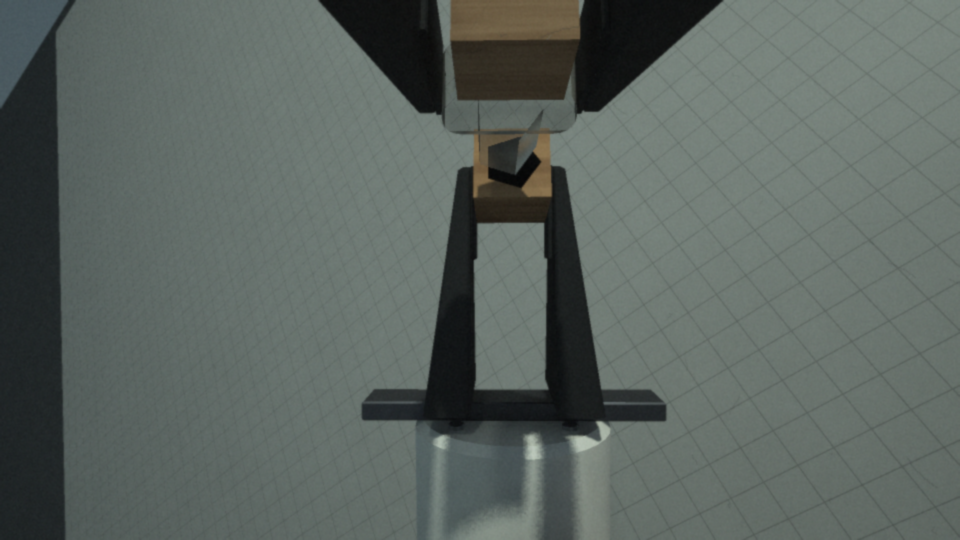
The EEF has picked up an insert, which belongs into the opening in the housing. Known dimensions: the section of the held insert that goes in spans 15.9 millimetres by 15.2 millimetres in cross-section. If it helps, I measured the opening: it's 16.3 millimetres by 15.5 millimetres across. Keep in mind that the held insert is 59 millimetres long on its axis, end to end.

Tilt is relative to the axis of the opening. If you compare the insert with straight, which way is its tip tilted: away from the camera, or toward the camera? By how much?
Away from the camera, 2.1 degrees

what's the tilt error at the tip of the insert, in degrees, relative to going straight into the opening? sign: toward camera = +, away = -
-2.1°

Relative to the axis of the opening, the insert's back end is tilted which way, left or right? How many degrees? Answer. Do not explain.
1.0 deg right
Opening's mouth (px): (512,162)
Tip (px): (505,148)
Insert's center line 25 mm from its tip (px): (507,101)
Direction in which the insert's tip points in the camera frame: [0.02, 0.20, 0.98]
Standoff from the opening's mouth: 10.7 mm
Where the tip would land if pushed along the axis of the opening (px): (504,164)
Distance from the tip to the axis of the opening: 2.3 mm
